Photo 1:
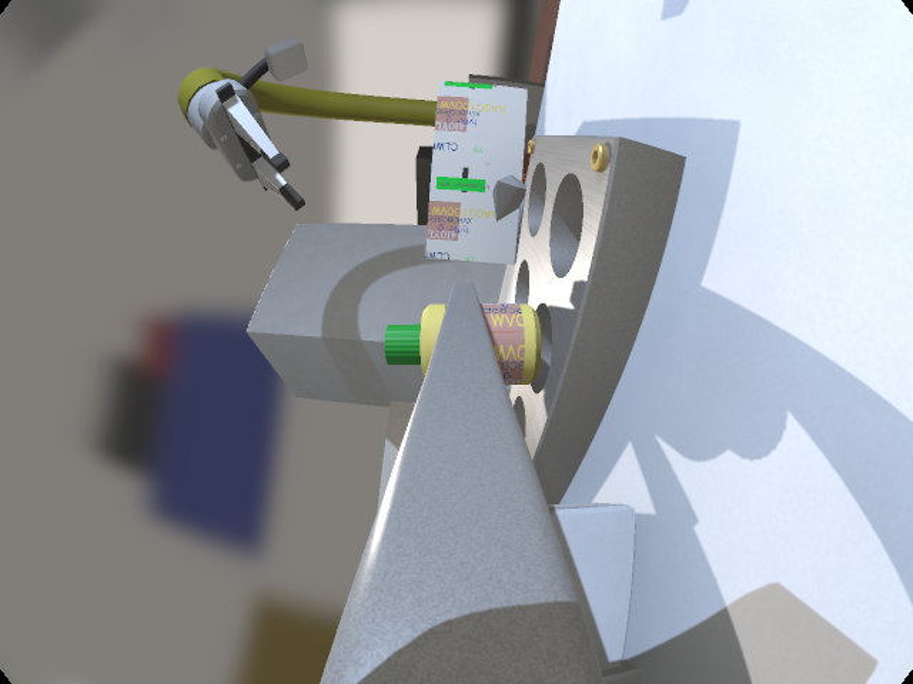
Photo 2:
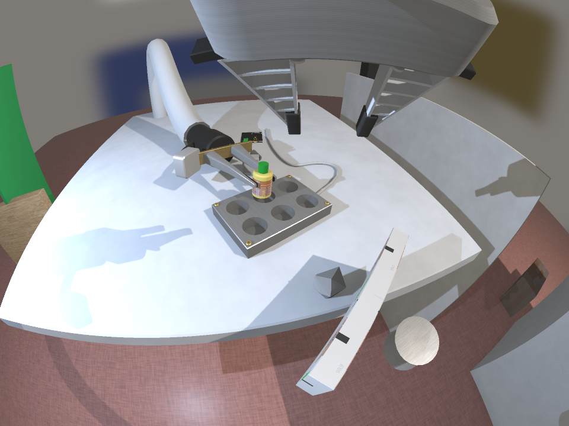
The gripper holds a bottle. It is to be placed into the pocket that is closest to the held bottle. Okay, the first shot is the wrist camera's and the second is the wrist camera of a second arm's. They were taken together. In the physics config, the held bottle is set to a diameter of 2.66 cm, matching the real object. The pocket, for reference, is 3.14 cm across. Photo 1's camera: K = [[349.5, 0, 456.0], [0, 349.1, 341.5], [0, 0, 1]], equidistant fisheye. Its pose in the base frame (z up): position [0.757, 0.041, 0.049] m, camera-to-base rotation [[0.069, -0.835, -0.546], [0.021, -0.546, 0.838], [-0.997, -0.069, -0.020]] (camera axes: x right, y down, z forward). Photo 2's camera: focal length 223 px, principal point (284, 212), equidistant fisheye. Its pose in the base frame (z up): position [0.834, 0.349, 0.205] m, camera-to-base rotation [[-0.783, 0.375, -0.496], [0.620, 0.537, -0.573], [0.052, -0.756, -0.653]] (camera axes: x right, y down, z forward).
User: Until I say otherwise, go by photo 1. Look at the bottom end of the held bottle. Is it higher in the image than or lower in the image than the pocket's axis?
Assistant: higher
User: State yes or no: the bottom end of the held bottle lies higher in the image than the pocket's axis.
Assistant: yes
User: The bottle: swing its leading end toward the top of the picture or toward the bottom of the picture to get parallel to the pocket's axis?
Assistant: down
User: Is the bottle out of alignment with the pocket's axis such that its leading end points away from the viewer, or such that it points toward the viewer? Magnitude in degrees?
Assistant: toward, 2°
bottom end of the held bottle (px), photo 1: (533, 344)
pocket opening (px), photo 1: (538, 348)
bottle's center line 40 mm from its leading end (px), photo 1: (412, 344)
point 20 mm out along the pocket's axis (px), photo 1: (481, 344)
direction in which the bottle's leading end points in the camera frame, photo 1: [1.00, 0.00, -0.02]
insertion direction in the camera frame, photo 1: [1.00, 0.07, 0.02]
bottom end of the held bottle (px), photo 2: (261, 194)
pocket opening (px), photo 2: (264, 196)
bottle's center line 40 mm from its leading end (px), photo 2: (263, 168)
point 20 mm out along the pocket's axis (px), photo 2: (264, 184)
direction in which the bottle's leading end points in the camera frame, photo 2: [-0.11, 0.79, 0.61]
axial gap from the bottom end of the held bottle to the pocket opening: 3 mm
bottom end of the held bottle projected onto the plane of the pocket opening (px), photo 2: (261, 195)
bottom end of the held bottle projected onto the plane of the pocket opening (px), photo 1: (541, 344)
